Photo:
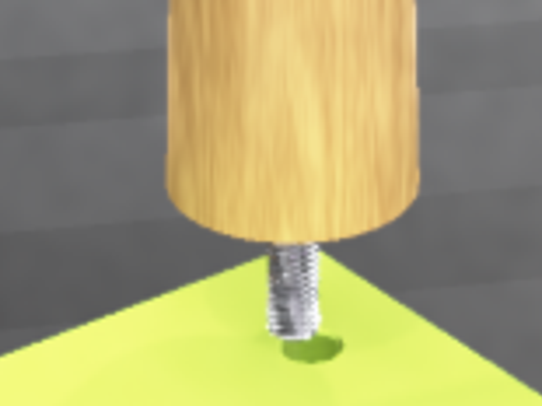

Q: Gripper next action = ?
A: Shift the held table leg 0.2 cm right and 0.3 cm toward the camera. Then guide it straight in.
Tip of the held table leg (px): (293, 328)
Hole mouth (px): (311, 345)
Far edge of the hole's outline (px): (311, 329)
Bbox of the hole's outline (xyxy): [282, 329, 339, 360]
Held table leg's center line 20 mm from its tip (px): (292, 173)
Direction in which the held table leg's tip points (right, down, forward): [-0.01, 0.85, 0.52]
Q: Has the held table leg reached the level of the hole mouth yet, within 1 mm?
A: Yes
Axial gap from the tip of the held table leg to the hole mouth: 0.0 cm
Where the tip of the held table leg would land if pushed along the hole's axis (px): (293, 329)
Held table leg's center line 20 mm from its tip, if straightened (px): (292, 173)
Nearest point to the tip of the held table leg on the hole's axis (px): (311, 344)
